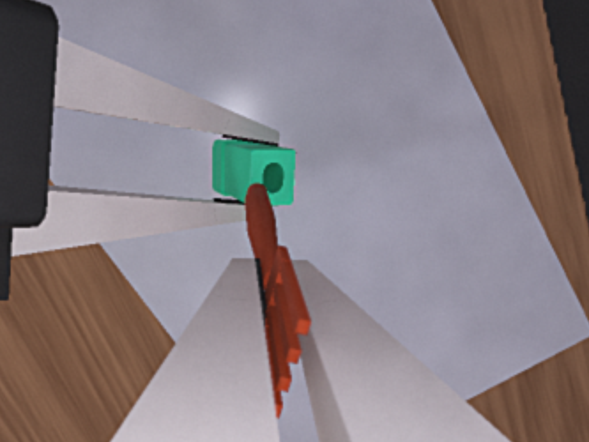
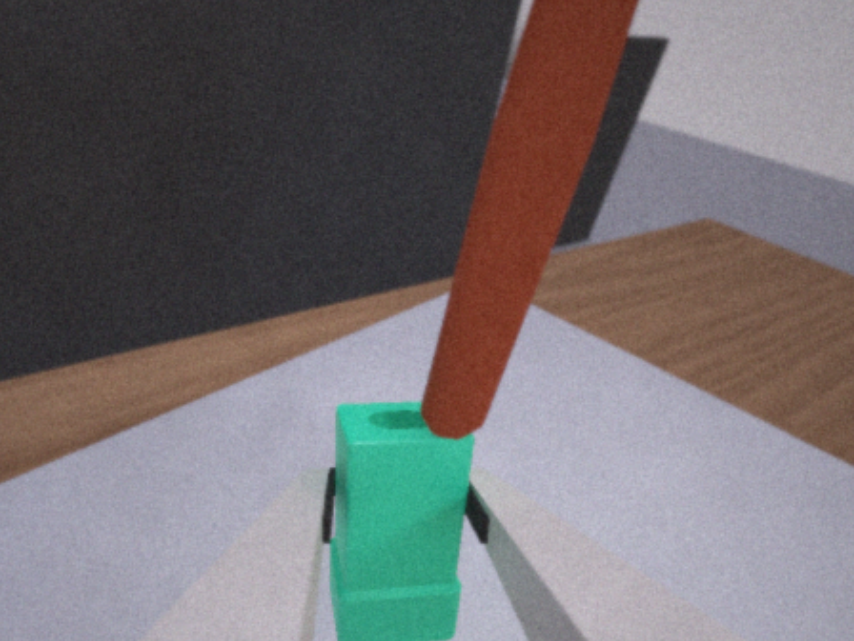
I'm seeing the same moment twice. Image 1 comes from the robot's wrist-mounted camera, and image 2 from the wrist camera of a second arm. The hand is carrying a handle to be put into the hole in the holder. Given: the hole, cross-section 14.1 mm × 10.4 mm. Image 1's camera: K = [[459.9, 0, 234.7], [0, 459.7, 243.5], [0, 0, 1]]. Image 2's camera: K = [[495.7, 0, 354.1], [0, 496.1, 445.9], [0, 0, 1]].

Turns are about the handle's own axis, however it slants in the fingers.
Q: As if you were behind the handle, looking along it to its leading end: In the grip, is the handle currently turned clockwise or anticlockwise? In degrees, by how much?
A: Clockwise, 13°

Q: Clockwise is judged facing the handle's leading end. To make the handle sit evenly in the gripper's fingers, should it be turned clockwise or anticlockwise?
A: Clockwise

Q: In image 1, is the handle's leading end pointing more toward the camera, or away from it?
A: Away

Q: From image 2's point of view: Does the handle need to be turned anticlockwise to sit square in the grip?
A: Yes
